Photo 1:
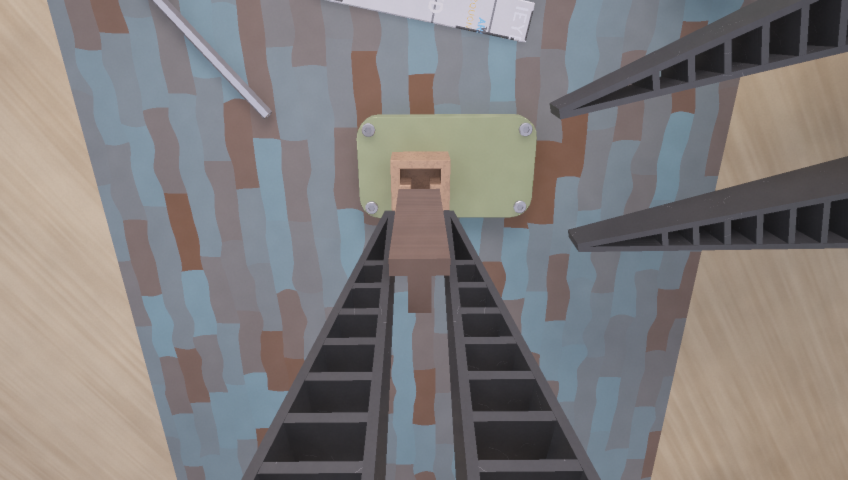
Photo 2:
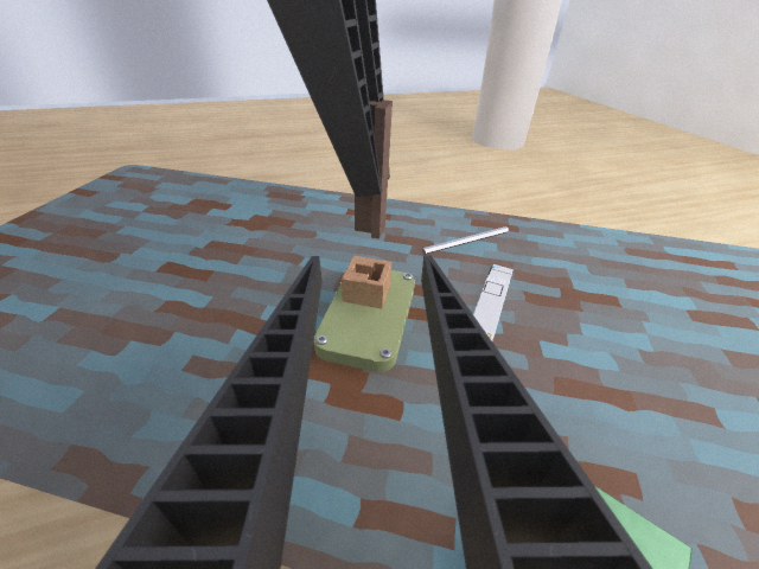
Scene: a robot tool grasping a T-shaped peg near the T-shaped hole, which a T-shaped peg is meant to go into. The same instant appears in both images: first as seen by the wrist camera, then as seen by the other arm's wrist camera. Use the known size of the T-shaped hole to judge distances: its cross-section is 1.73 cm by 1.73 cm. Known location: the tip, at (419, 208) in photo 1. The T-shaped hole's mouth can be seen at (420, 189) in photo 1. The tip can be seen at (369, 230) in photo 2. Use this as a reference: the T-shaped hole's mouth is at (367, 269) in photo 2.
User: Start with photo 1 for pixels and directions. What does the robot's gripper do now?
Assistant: It's lined up and straight, so guide it straight in.
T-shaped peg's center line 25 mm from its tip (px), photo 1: (419, 231)
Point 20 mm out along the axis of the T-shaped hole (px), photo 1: (421, 203)
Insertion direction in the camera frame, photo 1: [-0.01, -0.38, 0.92]
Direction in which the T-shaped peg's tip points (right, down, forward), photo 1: [-0.01, -0.38, 0.92]
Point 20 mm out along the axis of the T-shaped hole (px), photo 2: (368, 241)
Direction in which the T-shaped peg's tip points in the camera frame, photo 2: [-0.03, 0.78, 0.63]
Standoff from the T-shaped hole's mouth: 26.9 mm
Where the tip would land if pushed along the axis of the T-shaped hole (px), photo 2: (368, 269)
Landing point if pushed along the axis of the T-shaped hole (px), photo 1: (418, 189)
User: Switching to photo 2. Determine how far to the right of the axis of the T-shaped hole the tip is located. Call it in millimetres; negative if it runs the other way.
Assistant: 0.2
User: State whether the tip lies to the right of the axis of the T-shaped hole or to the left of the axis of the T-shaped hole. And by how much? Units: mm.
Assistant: 0.2 mm right
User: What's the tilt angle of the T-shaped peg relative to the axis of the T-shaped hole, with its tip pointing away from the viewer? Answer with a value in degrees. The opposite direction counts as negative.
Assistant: 0
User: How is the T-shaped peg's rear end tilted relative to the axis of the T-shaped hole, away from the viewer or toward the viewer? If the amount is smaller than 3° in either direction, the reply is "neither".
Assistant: neither
